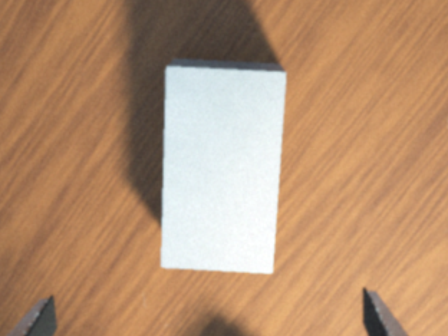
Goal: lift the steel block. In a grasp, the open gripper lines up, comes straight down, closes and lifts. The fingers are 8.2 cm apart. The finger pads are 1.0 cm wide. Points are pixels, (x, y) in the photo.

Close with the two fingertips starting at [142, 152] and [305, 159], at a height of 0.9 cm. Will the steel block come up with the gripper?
Yes.
